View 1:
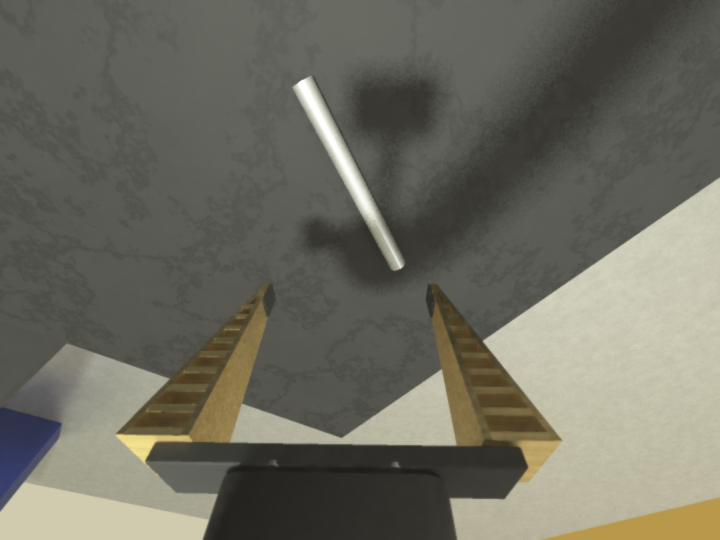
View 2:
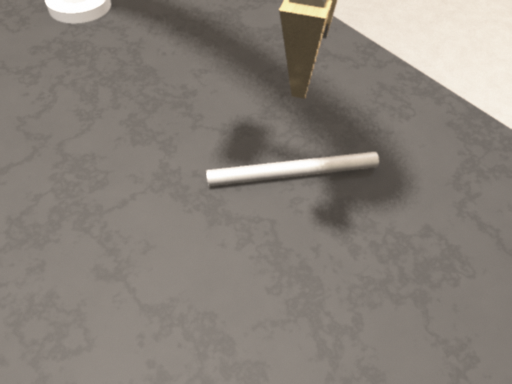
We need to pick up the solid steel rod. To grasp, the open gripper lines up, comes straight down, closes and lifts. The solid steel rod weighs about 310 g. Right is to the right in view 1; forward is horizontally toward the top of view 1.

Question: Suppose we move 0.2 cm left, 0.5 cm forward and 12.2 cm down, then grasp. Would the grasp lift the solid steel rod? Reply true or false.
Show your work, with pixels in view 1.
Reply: Open fingertips: (306, 195) and (402, 194)
Their height above the table: 2.0 cm
Way in: clear.
Between the pads: nothing. They close 0.4 cm short of it.
Answer: false

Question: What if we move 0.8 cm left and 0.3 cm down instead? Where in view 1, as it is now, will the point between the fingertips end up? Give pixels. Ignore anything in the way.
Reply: (336, 287)

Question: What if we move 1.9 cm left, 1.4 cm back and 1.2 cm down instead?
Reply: (320, 295)
